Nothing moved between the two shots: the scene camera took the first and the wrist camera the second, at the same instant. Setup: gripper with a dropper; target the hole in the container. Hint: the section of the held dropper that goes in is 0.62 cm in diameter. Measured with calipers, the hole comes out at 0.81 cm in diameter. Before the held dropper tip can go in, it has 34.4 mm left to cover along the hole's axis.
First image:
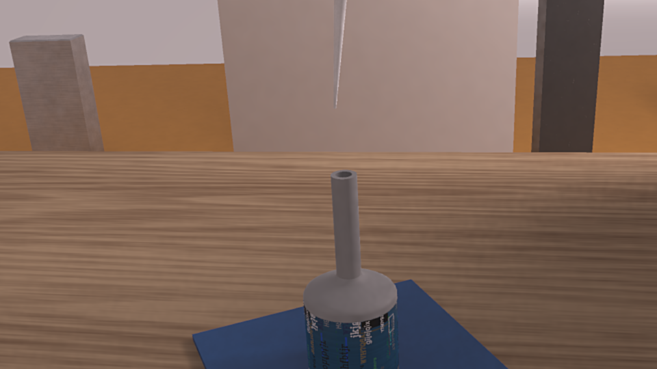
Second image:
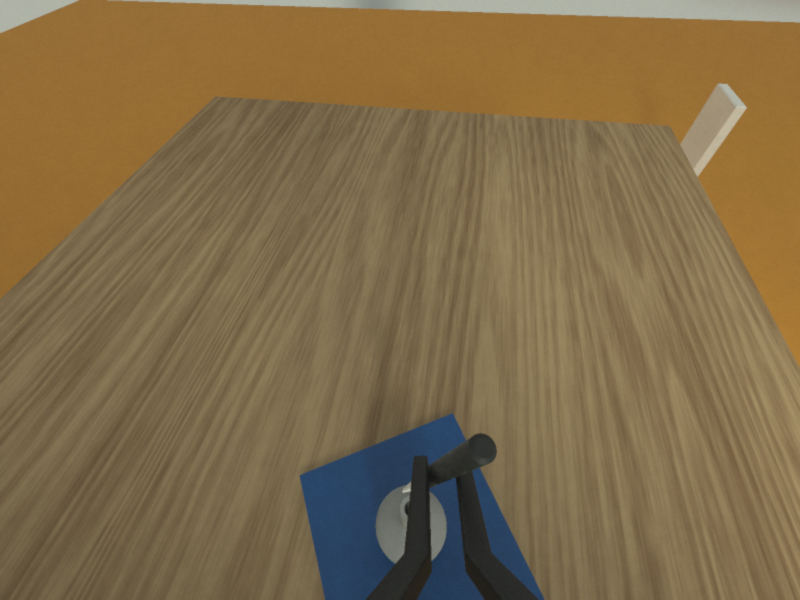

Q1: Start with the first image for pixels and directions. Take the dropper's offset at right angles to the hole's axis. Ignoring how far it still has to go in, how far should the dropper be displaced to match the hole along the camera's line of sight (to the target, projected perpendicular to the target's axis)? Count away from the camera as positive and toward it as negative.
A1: +4.2 mm
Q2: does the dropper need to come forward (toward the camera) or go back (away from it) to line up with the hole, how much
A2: back, 4.2 mm
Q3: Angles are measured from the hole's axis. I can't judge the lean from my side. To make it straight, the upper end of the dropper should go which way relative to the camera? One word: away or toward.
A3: toward
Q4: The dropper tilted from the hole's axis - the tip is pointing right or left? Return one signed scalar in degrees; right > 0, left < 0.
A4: -5.9
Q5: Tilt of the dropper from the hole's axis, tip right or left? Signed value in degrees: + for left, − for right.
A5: +5.9
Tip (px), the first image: (334, 108)
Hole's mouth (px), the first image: (343, 174)
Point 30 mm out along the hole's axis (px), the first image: (340, 114)
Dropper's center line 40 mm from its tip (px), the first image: (339, 20)
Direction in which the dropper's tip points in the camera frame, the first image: [-0.05, 0.98, 0.22]
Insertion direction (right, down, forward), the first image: [0.06, 0.93, 0.37]
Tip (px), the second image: (403, 490)
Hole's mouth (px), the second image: (411, 508)
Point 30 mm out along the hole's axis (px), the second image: (412, 498)
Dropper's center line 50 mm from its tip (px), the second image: (424, 479)
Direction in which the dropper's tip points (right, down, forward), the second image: [-0.14, 0.52, 0.84]
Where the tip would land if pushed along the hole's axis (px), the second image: (404, 503)
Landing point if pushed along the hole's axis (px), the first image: (338, 177)
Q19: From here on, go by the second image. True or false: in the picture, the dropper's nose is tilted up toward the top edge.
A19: True
